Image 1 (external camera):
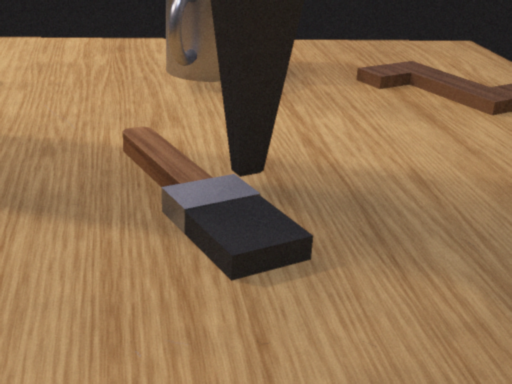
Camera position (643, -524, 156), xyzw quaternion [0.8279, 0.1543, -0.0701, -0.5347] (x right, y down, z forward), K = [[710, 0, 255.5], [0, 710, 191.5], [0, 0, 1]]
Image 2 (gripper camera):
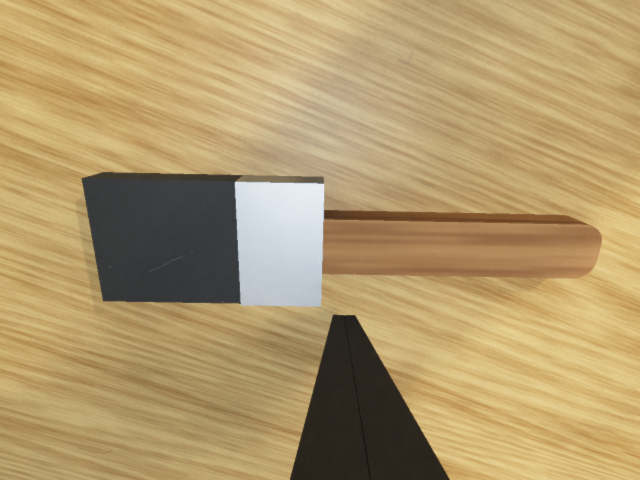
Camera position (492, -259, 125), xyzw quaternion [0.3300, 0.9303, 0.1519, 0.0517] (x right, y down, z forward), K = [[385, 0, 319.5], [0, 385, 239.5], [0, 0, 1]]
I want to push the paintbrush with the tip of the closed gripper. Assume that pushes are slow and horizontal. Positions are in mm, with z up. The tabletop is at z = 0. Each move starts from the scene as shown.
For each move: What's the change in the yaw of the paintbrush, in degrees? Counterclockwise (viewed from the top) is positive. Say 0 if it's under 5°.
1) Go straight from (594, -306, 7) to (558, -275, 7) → 0
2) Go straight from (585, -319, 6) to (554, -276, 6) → 0
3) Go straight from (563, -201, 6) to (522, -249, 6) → -25
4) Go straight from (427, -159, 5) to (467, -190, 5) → 0
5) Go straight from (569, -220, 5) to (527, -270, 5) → -33
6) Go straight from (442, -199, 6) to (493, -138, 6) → -34
